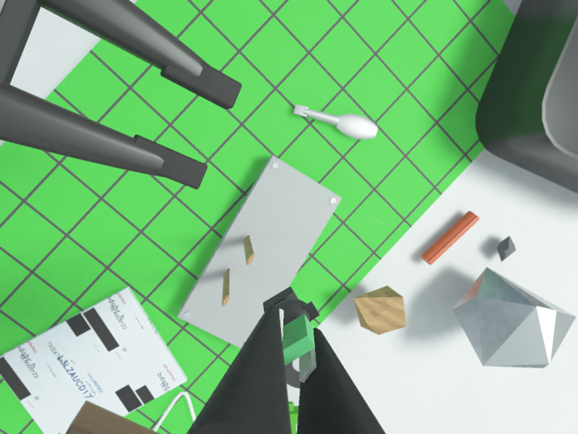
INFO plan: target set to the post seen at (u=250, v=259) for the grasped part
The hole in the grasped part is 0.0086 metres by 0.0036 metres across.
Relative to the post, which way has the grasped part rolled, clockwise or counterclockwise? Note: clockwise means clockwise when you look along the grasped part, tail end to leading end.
clockwise
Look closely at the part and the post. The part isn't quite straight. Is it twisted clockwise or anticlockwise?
clockwise
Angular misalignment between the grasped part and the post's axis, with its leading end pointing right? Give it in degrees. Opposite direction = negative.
+2
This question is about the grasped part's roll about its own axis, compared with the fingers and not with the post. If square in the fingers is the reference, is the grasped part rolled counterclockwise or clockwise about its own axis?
clockwise
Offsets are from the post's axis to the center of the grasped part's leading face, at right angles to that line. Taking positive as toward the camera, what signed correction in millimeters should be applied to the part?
+9.5 mm
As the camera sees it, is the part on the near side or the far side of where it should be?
the far side
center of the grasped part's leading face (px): (282, 303)
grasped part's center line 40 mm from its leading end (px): (292, 343)
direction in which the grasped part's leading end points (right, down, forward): [-0.11, -0.14, 0.98]
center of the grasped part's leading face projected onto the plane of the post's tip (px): (269, 269)
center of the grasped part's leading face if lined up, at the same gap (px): (256, 289)
